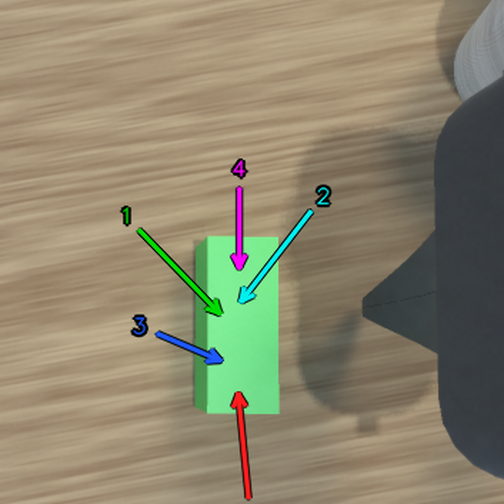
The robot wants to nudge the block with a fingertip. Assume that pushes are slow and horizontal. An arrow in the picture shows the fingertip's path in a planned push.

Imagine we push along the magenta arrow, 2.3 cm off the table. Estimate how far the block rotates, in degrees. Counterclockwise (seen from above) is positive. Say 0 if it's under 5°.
0
